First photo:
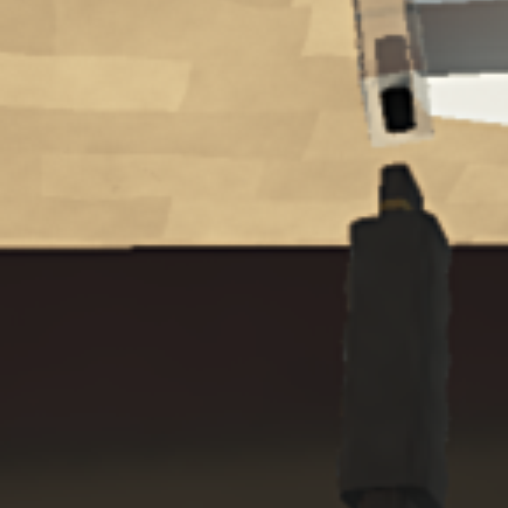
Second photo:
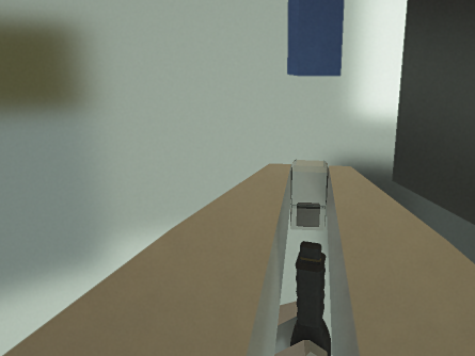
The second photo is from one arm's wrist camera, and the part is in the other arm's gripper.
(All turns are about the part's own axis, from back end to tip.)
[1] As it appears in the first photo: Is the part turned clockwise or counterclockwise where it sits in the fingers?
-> counterclockwise
